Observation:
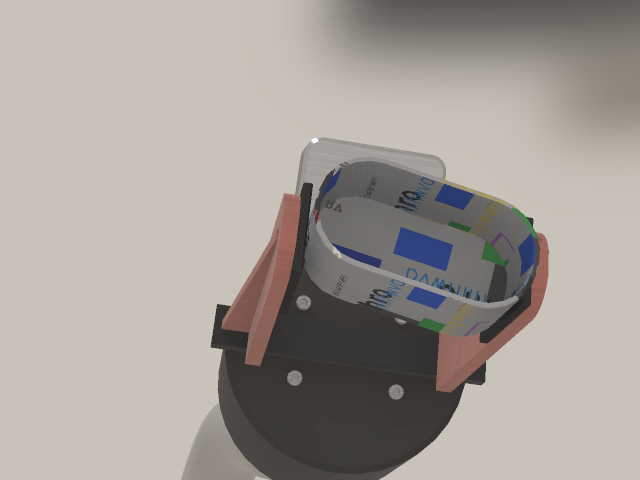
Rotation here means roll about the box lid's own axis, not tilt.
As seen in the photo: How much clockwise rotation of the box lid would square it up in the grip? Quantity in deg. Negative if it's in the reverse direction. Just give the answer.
-11
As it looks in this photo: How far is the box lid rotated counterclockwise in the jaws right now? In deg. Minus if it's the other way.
-11
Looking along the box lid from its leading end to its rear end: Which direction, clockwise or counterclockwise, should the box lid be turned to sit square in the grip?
Counterclockwise
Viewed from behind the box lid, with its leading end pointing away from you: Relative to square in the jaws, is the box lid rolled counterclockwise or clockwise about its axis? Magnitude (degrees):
Counterclockwise, 11°
